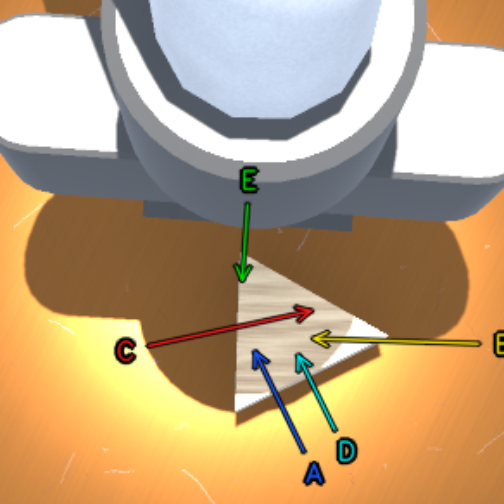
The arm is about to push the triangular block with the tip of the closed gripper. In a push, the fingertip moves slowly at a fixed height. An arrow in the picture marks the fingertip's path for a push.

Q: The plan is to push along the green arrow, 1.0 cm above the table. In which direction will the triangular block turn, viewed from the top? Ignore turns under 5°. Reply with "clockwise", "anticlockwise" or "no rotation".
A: anticlockwise
